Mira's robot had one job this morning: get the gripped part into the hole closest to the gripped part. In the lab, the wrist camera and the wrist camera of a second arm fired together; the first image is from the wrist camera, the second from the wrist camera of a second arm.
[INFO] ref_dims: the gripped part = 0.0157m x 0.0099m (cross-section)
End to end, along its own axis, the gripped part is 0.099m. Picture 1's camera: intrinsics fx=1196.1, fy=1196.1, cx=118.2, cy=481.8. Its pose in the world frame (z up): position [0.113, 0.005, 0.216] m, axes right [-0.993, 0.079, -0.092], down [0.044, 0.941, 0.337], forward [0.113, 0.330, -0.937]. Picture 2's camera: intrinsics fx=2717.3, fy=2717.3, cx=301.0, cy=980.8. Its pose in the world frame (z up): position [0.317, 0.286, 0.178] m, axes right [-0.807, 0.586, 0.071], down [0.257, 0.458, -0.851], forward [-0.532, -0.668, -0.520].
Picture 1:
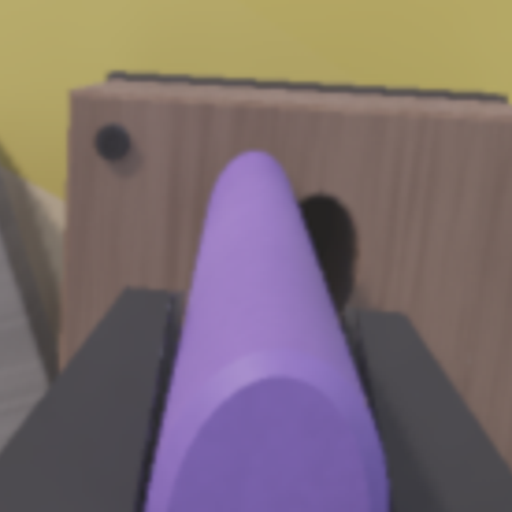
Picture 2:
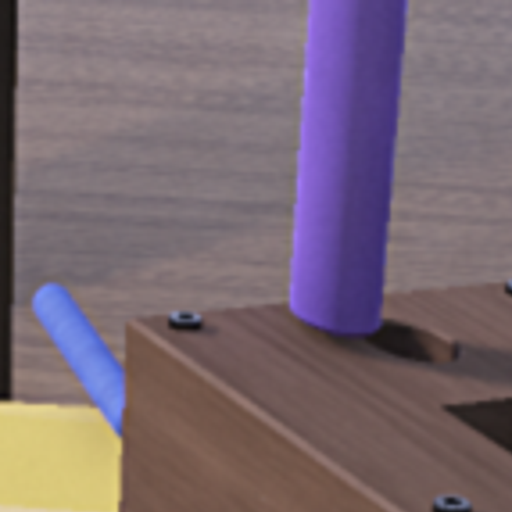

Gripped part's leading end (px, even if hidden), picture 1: [249, 220]
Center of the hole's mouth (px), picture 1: [314, 264]
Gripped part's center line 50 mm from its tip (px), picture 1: [253, 303]
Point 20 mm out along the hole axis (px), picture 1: [326, 296]
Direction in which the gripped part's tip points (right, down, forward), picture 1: [0.10, -0.34, 0.94]
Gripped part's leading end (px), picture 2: [334, 320]
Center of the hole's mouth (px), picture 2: [410, 340]
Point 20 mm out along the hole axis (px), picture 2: [425, 179]
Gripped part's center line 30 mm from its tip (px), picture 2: [353, 74]
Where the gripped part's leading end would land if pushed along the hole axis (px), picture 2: [333, 333]
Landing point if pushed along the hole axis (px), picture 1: [249, 218]
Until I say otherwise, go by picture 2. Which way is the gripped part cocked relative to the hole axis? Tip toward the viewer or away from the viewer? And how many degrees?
Away, 0.2 degrees
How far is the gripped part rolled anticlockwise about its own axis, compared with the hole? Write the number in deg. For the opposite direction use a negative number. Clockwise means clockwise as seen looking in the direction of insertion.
-1.5
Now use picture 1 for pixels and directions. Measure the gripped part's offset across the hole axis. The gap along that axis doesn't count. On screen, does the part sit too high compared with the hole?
Yes
